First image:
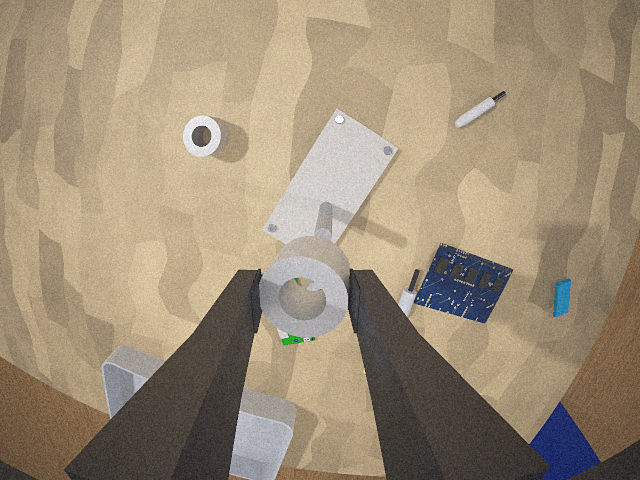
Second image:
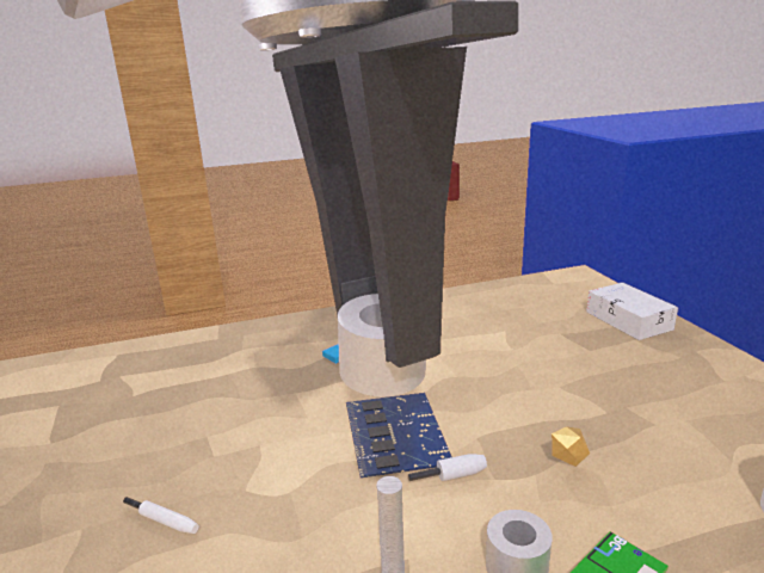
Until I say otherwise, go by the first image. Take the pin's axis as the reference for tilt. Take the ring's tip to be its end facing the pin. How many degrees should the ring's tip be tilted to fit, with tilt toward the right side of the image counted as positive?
-5.0°
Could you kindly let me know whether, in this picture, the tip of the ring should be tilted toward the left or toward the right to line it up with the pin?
The tip should be tilted toward the left.
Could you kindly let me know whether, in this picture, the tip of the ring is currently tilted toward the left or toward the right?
The tip is tilted toward the right.
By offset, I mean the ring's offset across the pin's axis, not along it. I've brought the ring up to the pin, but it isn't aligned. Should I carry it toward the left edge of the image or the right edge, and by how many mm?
The right edge, 2.3 mm
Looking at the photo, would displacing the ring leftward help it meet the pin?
No
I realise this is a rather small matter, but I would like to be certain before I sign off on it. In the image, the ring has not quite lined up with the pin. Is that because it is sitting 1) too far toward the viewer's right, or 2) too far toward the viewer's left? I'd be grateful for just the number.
2
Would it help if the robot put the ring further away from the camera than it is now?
Yes
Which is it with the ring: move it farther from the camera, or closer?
Move it farther from the camera, 1.4 mm.
